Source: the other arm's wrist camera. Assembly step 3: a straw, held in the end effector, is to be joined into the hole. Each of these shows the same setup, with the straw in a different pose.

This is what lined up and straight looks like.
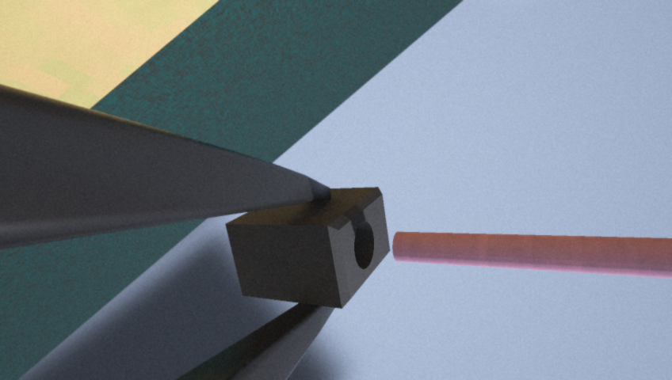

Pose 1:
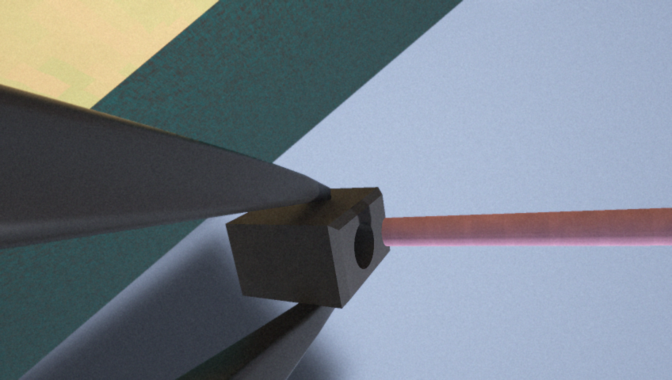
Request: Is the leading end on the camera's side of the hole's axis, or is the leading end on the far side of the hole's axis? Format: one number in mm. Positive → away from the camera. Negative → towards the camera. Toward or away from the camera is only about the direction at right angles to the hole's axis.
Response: +2.3
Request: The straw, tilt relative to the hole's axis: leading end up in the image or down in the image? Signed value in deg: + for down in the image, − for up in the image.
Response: +2
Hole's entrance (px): [364, 245]
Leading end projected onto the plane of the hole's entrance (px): [368, 231]

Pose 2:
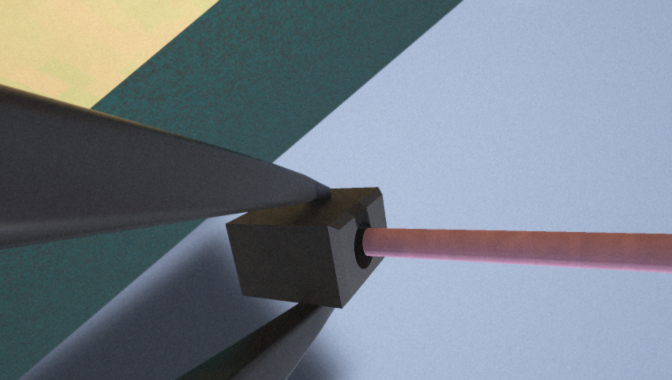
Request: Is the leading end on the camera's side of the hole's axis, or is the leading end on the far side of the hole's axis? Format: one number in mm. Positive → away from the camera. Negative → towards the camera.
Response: +2.4
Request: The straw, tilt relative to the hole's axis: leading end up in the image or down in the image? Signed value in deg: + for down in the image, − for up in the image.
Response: 0
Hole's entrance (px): [364, 245]
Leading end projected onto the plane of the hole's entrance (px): [367, 241]

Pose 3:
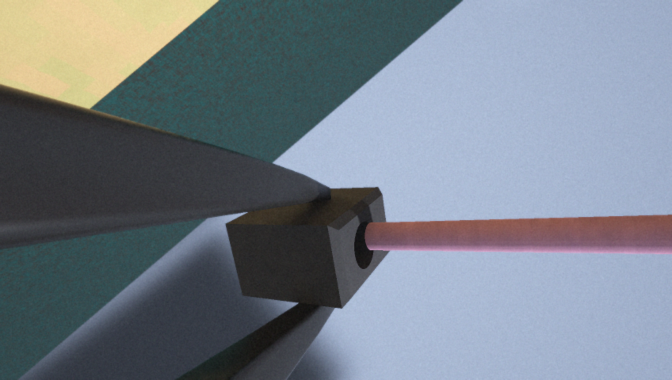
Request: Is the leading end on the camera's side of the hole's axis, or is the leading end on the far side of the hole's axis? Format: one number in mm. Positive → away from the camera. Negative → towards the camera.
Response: +3.9
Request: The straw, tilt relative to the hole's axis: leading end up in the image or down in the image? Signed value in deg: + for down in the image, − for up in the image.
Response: +2
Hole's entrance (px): [364, 245]
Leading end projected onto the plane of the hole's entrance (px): [370, 236]

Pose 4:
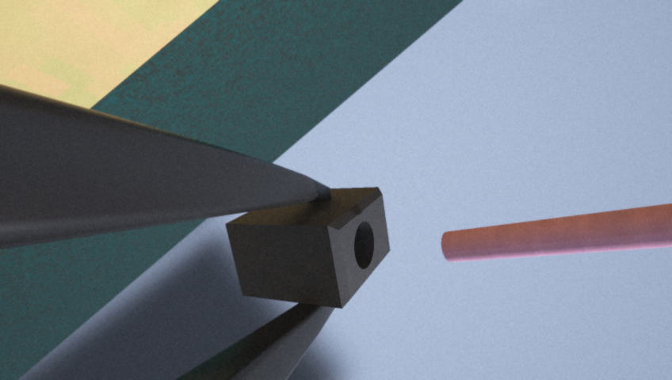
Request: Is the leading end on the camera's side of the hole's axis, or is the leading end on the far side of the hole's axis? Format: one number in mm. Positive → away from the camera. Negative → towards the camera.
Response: +3.5
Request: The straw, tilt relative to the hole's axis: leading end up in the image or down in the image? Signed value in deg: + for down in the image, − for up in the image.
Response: +7
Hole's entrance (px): [364, 245]
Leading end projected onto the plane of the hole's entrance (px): [369, 243]
